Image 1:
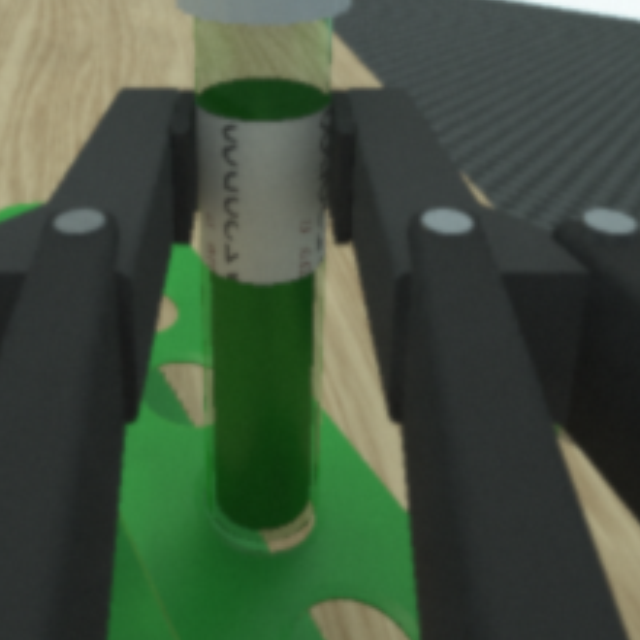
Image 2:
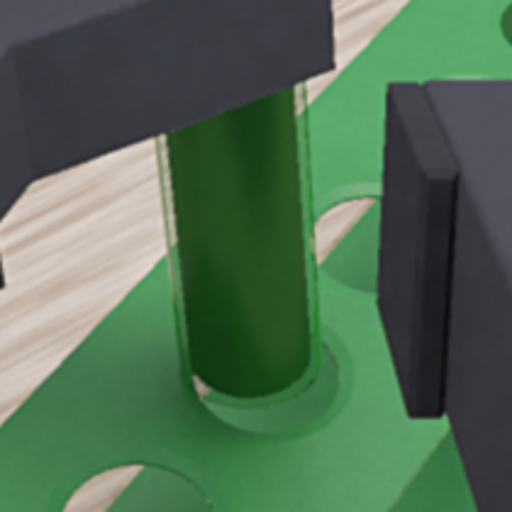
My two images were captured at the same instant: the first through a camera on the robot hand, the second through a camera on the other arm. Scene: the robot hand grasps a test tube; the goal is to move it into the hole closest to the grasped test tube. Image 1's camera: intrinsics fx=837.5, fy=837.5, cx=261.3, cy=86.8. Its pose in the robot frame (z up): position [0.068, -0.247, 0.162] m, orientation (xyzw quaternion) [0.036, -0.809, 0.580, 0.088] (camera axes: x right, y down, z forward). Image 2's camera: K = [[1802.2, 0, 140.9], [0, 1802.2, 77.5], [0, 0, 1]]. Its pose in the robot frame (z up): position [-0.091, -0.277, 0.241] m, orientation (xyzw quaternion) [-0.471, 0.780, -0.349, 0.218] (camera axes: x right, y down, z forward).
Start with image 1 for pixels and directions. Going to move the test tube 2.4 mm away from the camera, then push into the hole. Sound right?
Not yet. Swing the test tube's rear end 10° right and 3° away from the camera, pivoting on its lower end. Then make that move, and guide it straight in.
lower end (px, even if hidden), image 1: (262, 499)
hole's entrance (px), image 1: (260, 499)
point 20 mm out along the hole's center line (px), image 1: (281, 406)
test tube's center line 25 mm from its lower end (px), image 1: (262, 378)
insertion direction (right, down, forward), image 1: [-0.18, 0.93, 0.31]
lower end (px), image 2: (251, 365)
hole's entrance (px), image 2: (266, 371)
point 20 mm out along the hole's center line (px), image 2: (272, 271)
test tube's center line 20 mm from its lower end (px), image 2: (241, 247)
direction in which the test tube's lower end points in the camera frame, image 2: [0.10, 0.84, 0.53]
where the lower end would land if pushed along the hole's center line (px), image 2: (250, 377)
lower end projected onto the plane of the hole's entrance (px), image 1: (260, 510)
